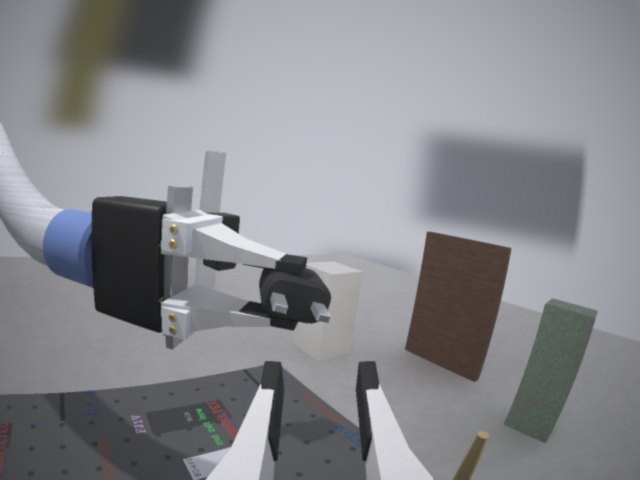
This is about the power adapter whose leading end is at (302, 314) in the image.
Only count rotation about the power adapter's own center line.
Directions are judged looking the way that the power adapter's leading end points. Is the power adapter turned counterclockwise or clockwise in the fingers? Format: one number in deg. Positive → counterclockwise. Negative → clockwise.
+11
